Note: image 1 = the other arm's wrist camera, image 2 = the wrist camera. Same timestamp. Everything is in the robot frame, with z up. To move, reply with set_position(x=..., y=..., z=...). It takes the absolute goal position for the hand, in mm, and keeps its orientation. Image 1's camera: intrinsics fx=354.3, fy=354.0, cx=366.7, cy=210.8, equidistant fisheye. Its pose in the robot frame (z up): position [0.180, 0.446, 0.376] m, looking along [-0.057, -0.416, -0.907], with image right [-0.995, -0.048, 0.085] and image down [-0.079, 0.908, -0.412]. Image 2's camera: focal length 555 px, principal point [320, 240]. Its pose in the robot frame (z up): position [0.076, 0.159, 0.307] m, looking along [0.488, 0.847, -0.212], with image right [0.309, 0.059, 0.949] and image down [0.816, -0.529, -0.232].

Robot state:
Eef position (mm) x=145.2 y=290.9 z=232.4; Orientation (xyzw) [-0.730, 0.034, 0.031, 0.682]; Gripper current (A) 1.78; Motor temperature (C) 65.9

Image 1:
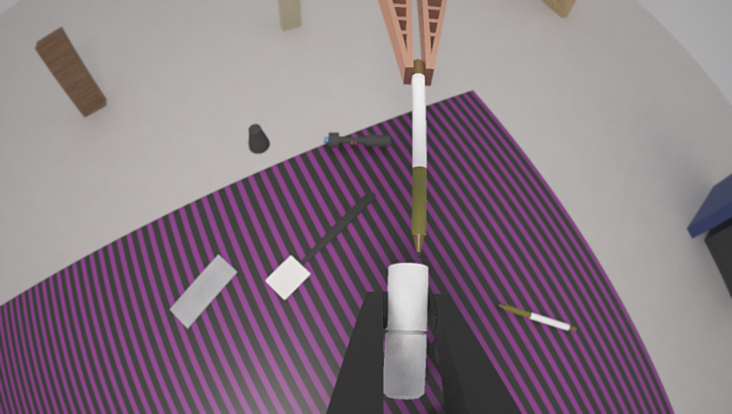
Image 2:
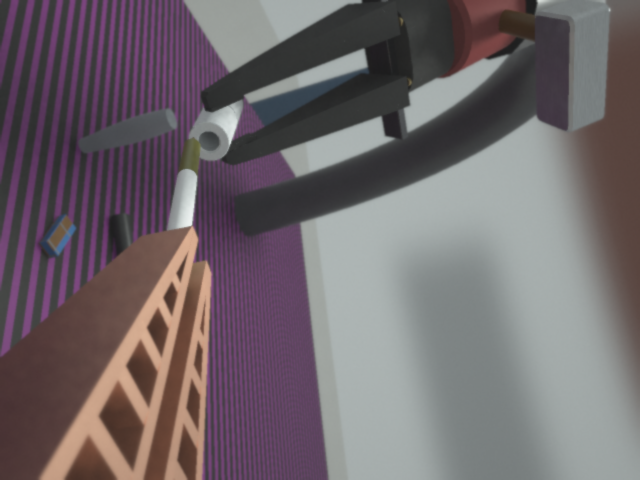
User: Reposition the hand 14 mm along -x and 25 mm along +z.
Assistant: set_position(x=131.2, y=290.9, z=257.4)
